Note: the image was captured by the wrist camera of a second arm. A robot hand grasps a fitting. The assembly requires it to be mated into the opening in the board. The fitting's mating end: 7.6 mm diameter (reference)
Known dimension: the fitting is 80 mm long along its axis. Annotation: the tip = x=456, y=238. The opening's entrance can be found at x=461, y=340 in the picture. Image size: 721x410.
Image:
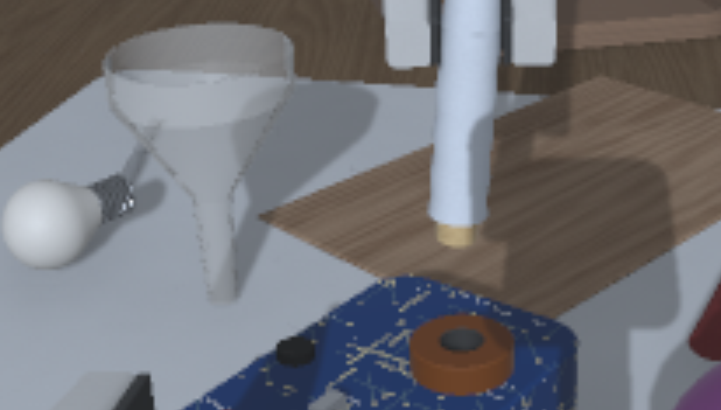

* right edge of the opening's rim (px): x=483, y=339
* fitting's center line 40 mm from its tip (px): x=470, y=28
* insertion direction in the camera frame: [0.00, 0.91, 0.40]
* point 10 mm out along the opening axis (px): x=460, y=295
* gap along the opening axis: 23.5 mm
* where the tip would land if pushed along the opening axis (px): x=458, y=347
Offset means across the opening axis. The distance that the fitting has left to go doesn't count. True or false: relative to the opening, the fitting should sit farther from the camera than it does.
True
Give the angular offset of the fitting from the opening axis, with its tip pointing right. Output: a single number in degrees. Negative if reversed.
-5
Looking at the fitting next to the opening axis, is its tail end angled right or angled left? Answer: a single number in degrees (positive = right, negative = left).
5
